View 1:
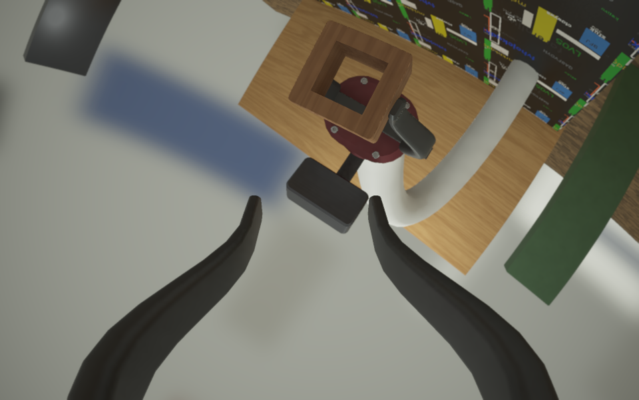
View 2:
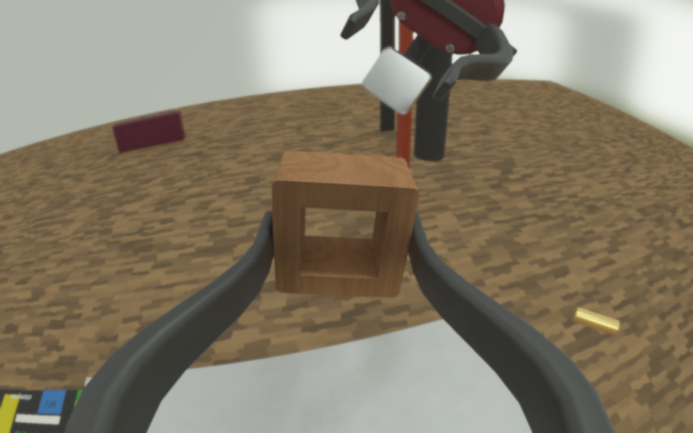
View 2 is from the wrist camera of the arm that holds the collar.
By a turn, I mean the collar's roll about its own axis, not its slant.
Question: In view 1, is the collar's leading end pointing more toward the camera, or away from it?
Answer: Toward
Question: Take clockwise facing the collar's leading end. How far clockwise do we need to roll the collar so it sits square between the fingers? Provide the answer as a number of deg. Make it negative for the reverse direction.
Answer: +4
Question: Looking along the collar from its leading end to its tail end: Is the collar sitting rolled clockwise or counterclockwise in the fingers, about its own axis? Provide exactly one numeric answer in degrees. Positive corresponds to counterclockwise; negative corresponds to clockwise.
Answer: +4
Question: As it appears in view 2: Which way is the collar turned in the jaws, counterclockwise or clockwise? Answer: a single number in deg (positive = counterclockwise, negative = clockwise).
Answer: -4
